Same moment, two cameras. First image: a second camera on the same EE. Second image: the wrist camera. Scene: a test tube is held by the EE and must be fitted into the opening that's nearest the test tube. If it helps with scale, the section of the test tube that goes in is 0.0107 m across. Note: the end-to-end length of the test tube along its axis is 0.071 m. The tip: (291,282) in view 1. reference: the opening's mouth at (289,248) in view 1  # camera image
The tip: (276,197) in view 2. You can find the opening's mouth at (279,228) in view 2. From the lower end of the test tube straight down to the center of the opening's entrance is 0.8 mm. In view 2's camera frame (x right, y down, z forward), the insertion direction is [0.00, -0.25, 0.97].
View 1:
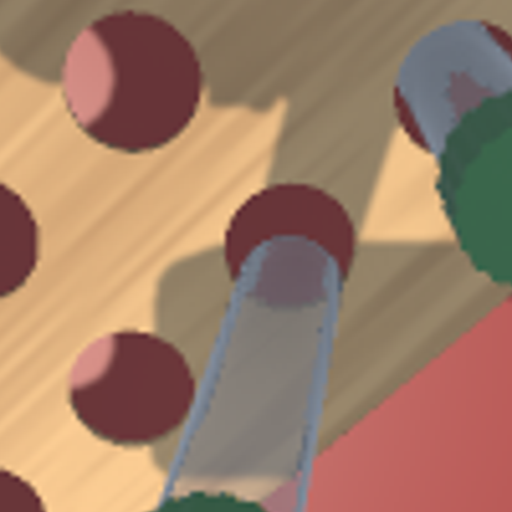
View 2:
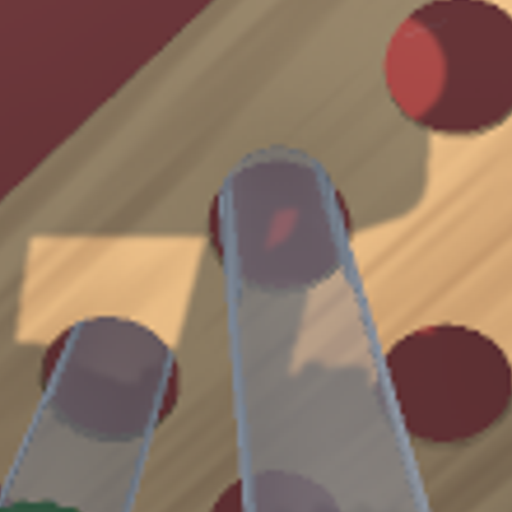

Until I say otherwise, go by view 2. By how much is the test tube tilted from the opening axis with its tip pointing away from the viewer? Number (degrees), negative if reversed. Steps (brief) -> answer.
Tip at (276,197)
30 mm back along its center line: (305,352)
If it were straight, that would be at (248,357)
The difference has a component of 11.5 px toward the viewer
At about 12.51 px/mm, that's 11.5 / 12.51 = 0.9 mm
Its tail end leans asin(0.9 / 30) = 2° that way, so its tip points away from the viewer
=> 2

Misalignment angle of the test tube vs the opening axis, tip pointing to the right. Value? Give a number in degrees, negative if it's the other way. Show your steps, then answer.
Tip at (276,197)
30 mm back along its center line: (305,352)
If it were straight, that would be at (248,357)
The difference has a component of 55.2 px to the right
At about 13.82 px/mm, that's 55.2 / 13.82 = 4.0 mm
Its tail end leans asin(4.0 / 30) = 8° that way, so its tip points to the left
=> -8

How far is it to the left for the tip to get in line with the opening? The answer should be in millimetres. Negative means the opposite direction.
-0.7

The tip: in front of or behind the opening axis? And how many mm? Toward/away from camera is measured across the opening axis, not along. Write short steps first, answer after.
View 2: tip at (276,197), opening at (279,228)
View 1: tip at (291,282), opening at (289,248)
Let g be the gap along the axis, d the offset away from view 2's camera, and s the offset to the right in view 2
s ≈ -0.7 mm
In view 2 it looks -2.8 mm out along the axis: 0.41 g + 0.91 d + 0.01 s = -2.8
In view 1 it looks 3.5 mm out along the axis: 0.31 g - 0.89 d - 0.32 s = 3.5
Solving: g = 0.8 mm, d = -3.4 mm
=> 3.4 mm in front
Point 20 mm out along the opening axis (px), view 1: (300,316)
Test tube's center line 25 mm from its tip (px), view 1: (266,376)
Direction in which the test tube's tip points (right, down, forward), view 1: [0.14, -0.47, 0.87]
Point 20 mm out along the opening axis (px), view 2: (263,330)
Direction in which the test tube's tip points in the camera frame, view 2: [-0.14, -0.24, 0.96]
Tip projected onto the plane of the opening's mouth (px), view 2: (277,194)
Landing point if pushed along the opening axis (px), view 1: (290,280)
